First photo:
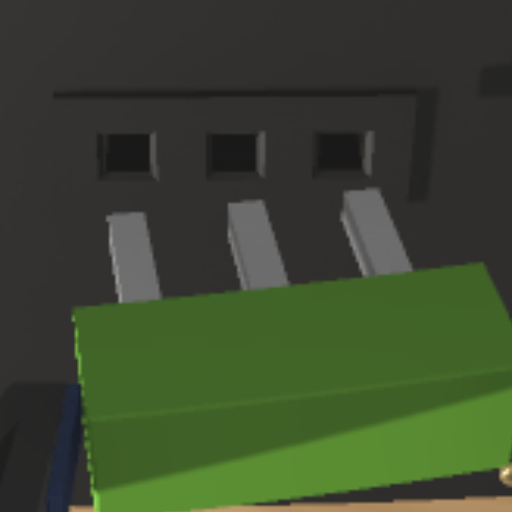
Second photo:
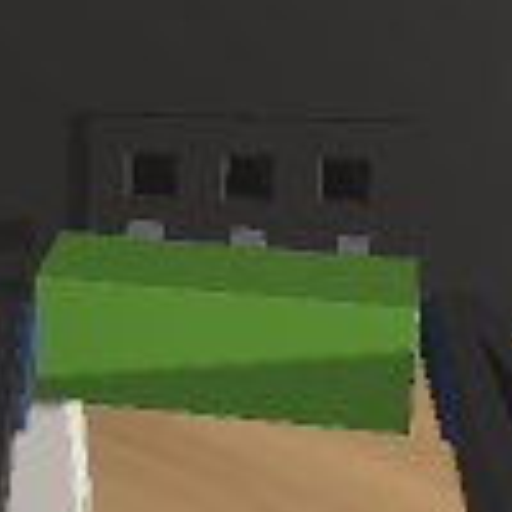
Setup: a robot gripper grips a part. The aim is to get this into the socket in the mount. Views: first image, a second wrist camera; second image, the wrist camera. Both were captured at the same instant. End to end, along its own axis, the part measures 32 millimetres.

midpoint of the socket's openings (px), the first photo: [235, 156]
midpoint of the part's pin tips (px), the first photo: [244, 216]
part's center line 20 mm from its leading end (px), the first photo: [283, 349]
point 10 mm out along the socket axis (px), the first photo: [237, 211]
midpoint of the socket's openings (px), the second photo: [247, 179]
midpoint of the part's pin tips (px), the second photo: [248, 243]
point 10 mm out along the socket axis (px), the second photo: [252, 205]
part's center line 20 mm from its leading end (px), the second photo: [232, 308]
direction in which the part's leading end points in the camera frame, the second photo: [0.17, -0.25, 0.95]
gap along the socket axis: 15 mm
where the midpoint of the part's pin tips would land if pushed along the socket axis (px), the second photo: [241, 202]
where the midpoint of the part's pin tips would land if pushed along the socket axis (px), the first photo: [240, 133]

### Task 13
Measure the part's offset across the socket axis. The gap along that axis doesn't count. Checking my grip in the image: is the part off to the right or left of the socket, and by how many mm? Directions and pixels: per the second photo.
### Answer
Left, 1 mm

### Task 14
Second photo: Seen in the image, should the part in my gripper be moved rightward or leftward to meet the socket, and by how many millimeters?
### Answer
Rightward, 1 mm

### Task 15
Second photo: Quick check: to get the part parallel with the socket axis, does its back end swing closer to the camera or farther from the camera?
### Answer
farther

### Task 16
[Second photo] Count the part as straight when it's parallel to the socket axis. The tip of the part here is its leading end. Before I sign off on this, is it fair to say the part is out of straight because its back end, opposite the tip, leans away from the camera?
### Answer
No

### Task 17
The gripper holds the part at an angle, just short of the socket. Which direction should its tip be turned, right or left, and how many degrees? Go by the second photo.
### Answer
Left, 8 degrees

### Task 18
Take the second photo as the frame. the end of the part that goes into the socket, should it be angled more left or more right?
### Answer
left

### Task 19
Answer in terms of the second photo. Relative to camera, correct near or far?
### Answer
Near
